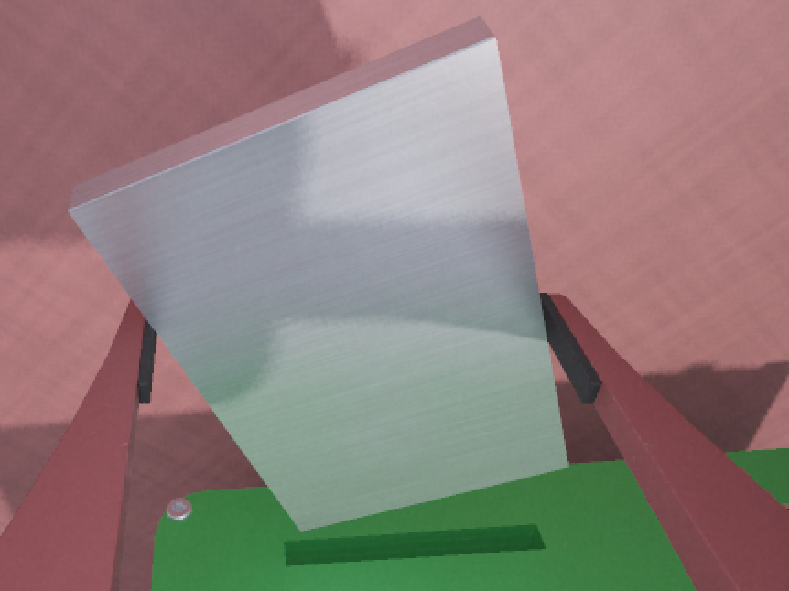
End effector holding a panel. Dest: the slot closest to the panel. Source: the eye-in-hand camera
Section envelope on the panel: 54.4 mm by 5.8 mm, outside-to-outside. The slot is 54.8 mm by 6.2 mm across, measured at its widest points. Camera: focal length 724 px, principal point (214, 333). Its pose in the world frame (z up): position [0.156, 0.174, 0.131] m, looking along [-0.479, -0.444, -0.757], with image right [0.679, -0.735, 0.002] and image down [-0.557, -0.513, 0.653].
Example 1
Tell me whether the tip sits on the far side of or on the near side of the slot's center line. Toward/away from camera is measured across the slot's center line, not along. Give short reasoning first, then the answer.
Tip at (424, 489), slot at (411, 545)
Gap along the axis ≈ 15.7 mm
Pushed straight in, it lands at (419, 533)
Its miss has a component of 13.3 px to the far side
Scale that way ≈ 3.92 px/mm
Offset = 13.3 / 3.92 = 3.4 mm
Final answer: far side
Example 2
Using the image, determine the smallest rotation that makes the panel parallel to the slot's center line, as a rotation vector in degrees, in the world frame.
[-4, 3, -17]
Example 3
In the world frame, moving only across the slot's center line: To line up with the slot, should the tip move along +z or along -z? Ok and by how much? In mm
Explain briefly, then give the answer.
Move right ≈ -1.5 mm, along [0.73, -0.62, 0.29]
Move to the far side ≈ -3.4 mm, along [0.22, -0.19, -0.96]
z: -1.5 × 0.29 + -3.4 × -0.96 = 2.8 mm
Final answer: +z, 2.8 mm
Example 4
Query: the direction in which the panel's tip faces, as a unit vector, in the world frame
[-0.39, -0.92, -0.08]
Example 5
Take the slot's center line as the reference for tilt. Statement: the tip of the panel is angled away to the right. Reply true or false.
true
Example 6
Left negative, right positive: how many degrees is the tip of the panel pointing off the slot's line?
15°
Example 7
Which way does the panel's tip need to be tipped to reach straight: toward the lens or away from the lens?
Toward the lens, by 10°.
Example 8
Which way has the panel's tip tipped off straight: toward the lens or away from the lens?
Away from the lens, by 10°.
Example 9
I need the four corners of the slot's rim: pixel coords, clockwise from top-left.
(283, 541), (536, 524), (546, 549), (285, 566)
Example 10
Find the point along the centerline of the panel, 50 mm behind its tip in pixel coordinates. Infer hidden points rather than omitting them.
(356, 335)
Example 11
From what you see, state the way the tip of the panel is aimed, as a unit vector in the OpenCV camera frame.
[0.41, 0.63, 0.66]
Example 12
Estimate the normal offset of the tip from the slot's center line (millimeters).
3.7 mm
